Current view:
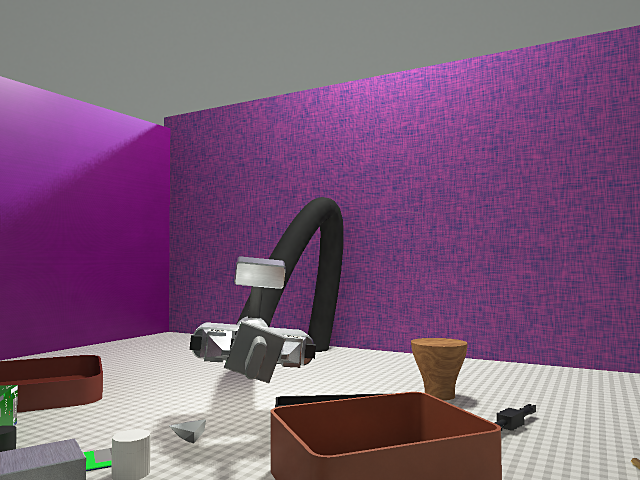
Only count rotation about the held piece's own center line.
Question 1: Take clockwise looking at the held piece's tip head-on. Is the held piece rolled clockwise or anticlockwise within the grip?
Clockwise

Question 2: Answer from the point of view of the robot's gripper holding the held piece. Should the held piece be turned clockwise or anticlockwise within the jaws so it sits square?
Clockwise
